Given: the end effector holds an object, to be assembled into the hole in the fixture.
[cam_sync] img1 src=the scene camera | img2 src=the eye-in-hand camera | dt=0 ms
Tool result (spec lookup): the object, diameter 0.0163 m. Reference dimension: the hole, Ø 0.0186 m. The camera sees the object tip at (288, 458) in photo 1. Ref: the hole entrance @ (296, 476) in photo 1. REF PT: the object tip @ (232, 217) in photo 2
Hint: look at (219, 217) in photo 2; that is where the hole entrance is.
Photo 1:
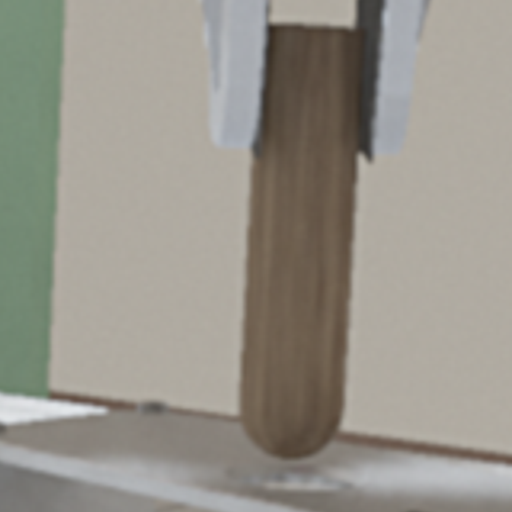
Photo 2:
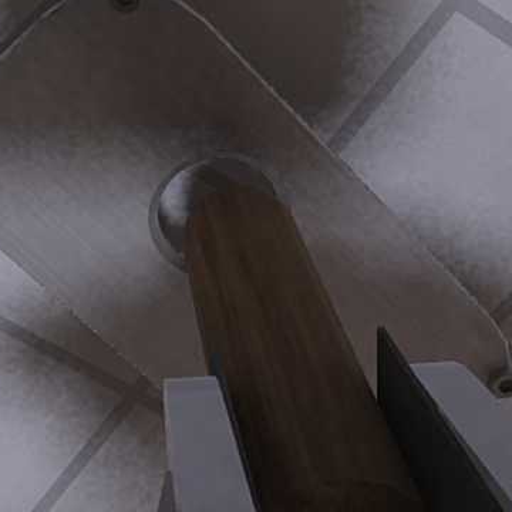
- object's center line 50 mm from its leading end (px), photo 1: (306, 129)
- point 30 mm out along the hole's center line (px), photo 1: (306, 280)
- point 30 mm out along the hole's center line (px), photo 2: (251, 326)
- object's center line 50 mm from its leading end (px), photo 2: (302, 436)
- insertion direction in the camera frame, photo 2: [0.05, -0.41, 0.91]
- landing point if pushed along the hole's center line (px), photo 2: (229, 208)
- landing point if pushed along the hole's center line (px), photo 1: (287, 477)
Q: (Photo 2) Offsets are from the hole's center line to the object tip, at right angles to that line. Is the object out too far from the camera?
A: No
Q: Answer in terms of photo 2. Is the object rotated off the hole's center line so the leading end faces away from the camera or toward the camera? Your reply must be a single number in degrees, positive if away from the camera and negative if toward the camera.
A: 0.6
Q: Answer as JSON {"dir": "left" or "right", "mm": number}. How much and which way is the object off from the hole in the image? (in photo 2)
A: {"dir": "right", "mm": 1.8}
